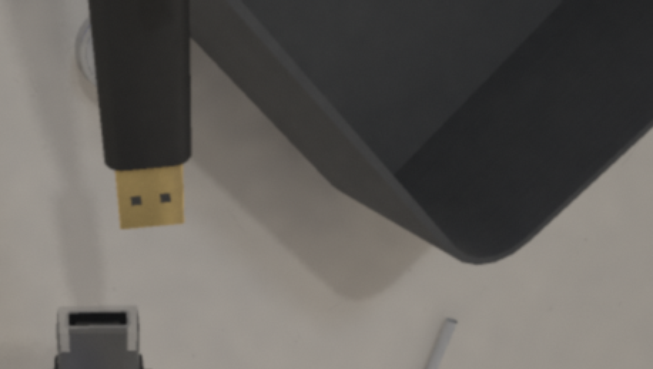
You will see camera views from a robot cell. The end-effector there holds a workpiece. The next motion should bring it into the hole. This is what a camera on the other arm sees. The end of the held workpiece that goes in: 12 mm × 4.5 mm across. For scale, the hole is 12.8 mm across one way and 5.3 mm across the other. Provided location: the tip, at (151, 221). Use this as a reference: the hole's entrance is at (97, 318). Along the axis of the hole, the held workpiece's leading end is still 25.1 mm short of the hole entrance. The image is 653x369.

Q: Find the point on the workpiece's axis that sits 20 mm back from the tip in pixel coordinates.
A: (145, 115)
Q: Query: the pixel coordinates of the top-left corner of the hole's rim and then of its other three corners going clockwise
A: (68, 312), (126, 311), (127, 325), (68, 326)
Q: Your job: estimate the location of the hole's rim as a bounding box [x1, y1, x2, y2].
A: [68, 311, 127, 326]
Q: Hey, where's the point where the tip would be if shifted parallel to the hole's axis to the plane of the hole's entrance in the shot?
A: (147, 330)
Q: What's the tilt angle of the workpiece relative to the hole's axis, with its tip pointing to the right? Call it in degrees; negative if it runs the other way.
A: +5
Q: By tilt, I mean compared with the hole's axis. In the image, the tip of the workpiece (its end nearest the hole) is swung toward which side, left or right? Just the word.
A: right
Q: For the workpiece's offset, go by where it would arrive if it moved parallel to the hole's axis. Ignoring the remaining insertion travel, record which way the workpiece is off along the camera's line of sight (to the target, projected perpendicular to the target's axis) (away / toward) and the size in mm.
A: Toward, 4.1 mm
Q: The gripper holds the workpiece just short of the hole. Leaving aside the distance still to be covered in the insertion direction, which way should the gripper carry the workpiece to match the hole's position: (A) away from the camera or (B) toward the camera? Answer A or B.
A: A
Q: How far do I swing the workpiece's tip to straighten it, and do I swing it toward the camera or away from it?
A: 2°, toward the camera
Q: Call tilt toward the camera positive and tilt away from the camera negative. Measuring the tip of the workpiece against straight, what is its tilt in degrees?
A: -2°
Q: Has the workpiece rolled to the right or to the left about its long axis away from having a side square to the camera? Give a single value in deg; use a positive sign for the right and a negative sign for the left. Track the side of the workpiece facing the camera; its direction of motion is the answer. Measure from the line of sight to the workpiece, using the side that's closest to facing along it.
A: +3
